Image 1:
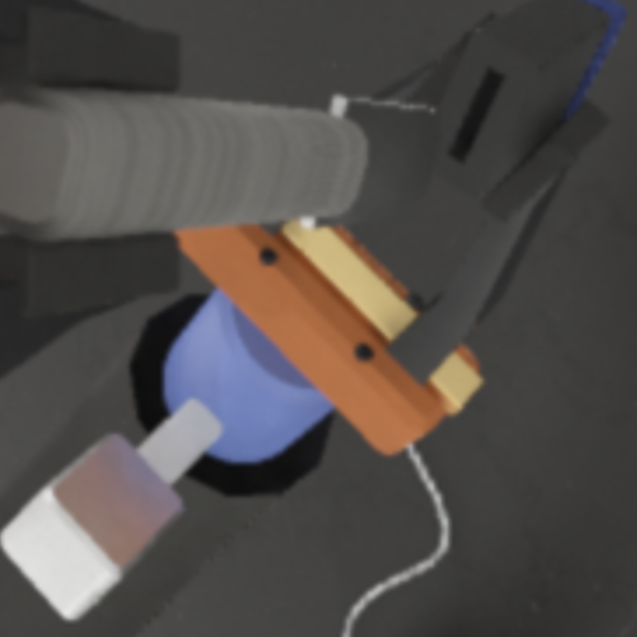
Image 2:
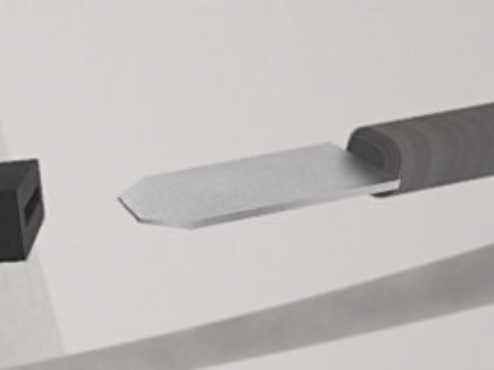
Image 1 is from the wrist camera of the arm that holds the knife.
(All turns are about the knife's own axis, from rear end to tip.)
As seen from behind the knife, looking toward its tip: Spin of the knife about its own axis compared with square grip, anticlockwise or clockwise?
Clockwise

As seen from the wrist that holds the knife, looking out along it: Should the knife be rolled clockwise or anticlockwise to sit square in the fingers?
Anticlockwise
